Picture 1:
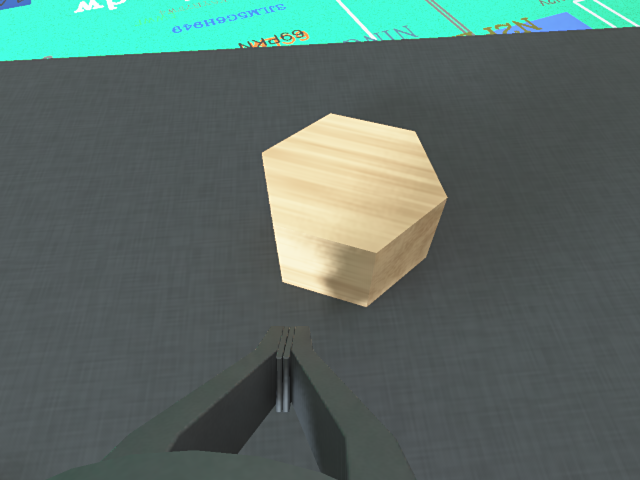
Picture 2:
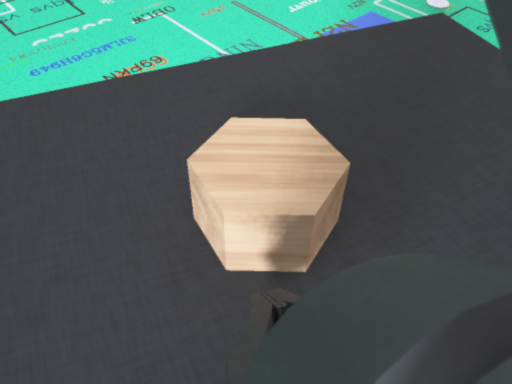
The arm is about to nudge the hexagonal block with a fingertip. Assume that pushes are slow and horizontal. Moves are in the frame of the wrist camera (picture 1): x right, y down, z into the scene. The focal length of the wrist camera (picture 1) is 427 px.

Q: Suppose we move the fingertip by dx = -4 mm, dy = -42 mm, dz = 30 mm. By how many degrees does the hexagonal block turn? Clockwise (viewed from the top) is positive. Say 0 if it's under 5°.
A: 21

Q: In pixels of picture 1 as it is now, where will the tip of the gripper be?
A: (284, 224)

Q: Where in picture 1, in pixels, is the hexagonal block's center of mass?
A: (348, 207)

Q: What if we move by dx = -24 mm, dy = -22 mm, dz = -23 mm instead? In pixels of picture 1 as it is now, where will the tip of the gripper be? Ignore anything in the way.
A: (197, 291)
